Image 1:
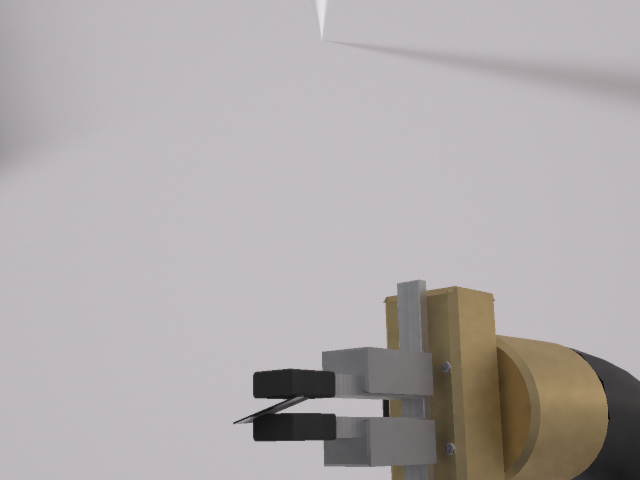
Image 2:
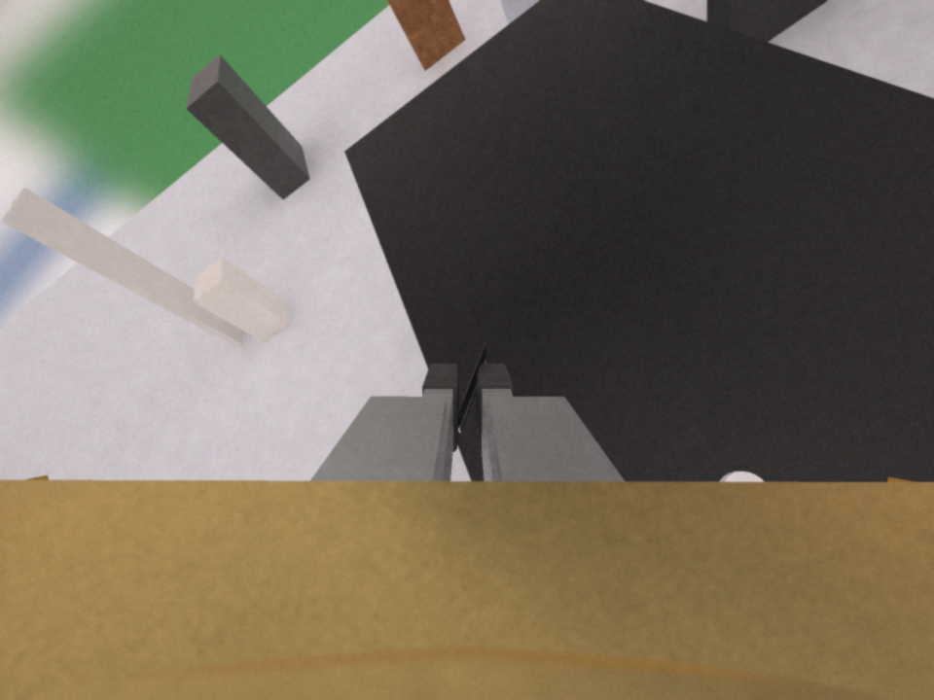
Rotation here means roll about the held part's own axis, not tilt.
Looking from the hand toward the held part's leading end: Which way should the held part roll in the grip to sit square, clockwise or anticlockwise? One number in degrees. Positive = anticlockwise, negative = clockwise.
21

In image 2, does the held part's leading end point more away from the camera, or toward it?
away

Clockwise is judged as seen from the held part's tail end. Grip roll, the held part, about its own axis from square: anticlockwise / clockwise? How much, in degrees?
21 degrees clockwise

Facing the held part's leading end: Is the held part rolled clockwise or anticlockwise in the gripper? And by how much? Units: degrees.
21 degrees anticlockwise

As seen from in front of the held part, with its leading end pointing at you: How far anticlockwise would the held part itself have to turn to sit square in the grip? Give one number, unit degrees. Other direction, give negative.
-21
